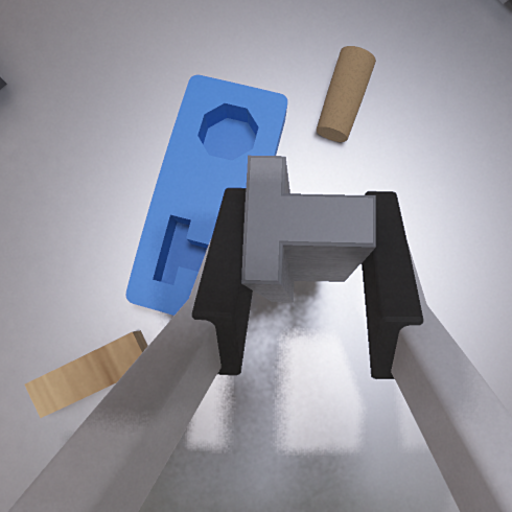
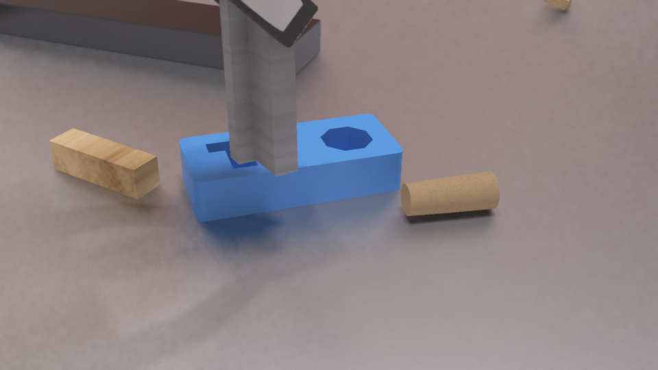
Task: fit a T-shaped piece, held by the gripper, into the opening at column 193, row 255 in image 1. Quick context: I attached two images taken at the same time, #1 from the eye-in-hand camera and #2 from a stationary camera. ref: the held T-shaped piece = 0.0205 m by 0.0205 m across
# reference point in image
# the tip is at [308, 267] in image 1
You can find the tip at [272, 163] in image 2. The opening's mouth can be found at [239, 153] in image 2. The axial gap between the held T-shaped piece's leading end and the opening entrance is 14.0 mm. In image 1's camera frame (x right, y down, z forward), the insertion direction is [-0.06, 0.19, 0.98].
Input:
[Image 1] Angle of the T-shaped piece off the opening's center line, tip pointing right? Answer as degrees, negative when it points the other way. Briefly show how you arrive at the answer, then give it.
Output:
Tip at [308, 267]
50 mm back along its center line: [309, 239]
If it were straight, that would be at [332, 246]
The difference has a component of 22.6 px left
At about 5.17 px/mm, that's 22.6 / 5.17 = 4.4 mm
Its rear end leans asin(4.4 / 50) = 5° that way, so its tip points right
Answer: 5

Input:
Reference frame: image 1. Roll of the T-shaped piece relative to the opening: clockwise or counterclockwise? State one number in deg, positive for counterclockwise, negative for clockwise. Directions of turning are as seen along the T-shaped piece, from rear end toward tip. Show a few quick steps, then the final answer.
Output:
Across its tip, its midline runs from [275, 266] to [342, 267]
Matched to the opening, that would run from [276, 259] to [342, 274]
So it's rolled about 12° counterclockwise
Answer: 12

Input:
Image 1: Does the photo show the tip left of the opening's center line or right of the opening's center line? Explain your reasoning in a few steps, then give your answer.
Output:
Tip at [308, 267], opening at [193, 255]
Gap along the axis ≈ 14.0 mm
Pushed straight in, it lands at [304, 270]
Its miss has a component of 111.9 px right
Scale that way ≈ 3.21 px/mm
Offset = 111.9 / 3.21 = 34.9 mm
Answer: right

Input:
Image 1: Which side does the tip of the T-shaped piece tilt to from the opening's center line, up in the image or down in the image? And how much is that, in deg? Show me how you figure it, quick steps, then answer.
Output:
Tip at [308, 267]
50 mm back along its center line: [309, 239]
If it were straight, that would be at [332, 246]
The difference has a component of 6.5 px up in the image
At about 5.16 px/mm, that's 6.5 / 5.16 = 1.3 mm
Its rear end leans asin(1.3 / 50) = 1° that way, so its tip points down in the image
Answer: down, 1°

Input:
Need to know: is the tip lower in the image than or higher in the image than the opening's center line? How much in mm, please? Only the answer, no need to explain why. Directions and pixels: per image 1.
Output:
lower, 4.4 mm
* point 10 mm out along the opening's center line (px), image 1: [189, 251]
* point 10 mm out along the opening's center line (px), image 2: [238, 129]
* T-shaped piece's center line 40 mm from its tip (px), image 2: [266, 42]
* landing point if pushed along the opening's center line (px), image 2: [273, 199]
